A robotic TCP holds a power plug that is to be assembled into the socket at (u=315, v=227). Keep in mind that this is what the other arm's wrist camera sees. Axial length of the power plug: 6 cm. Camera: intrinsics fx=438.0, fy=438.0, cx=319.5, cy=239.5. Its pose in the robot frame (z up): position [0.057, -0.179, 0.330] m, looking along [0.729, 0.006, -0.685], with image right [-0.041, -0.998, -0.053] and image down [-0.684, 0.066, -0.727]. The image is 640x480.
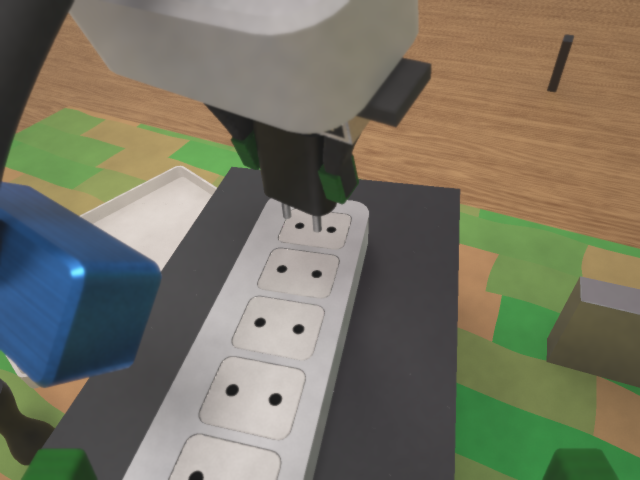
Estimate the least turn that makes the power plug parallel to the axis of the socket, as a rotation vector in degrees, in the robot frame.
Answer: [0, 0, 0]

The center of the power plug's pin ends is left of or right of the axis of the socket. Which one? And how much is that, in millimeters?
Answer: left, 6.9 mm

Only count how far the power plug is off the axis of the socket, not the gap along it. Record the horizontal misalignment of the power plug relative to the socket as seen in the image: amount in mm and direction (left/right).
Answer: 6.9 mm left

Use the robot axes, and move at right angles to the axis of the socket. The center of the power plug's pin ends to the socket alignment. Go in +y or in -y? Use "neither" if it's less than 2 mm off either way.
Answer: -y

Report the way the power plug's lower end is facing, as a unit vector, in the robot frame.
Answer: [0.01, 0.01, -1.00]

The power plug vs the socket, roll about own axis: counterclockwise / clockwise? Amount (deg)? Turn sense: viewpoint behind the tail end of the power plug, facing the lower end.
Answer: clockwise, 21°

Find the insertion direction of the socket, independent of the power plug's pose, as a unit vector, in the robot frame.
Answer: [0.00, 0.00, -1.00]

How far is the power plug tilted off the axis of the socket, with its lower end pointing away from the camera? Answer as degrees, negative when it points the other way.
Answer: 0

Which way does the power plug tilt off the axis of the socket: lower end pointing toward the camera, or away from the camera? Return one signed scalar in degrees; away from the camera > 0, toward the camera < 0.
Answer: 0

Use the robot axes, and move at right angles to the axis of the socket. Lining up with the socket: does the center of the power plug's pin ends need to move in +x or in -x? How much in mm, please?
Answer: +x, 23.5 mm

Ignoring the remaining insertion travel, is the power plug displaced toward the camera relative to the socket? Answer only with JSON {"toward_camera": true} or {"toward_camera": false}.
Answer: {"toward_camera": true}

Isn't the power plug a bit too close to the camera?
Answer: Yes
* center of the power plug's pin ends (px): x=302, y=223
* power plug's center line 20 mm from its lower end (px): x=299, y=191
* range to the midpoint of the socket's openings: 25.5 cm
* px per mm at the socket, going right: 1.7
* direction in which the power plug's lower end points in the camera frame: [0.04, 0.72, 0.69]
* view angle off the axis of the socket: 48°
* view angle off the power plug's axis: 49°
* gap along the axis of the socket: 24.3 mm
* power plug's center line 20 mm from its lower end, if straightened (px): x=298, y=191
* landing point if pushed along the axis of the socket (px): x=305, y=257
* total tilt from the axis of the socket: 1°
